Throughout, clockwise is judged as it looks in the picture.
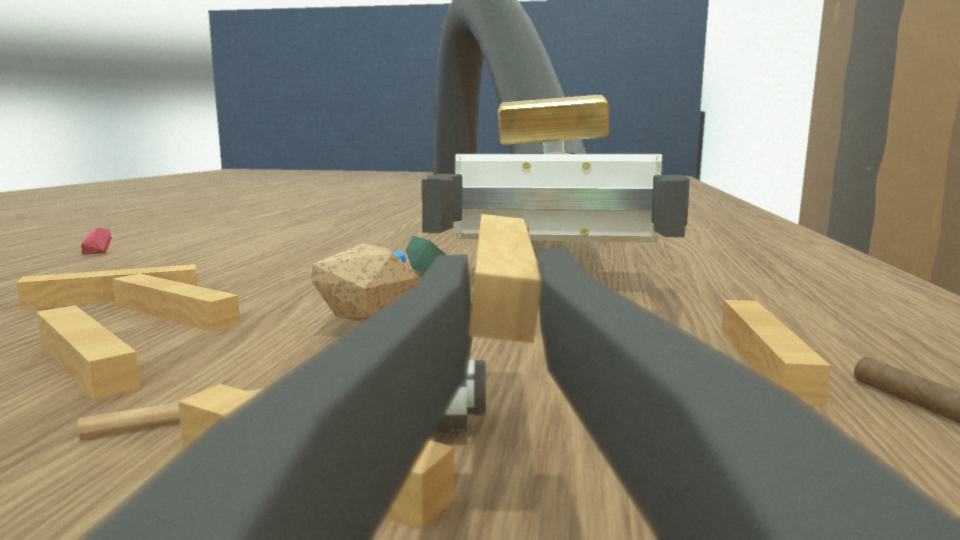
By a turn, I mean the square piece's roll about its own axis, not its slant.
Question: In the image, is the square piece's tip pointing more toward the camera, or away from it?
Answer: Away

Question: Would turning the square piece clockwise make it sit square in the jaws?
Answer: No
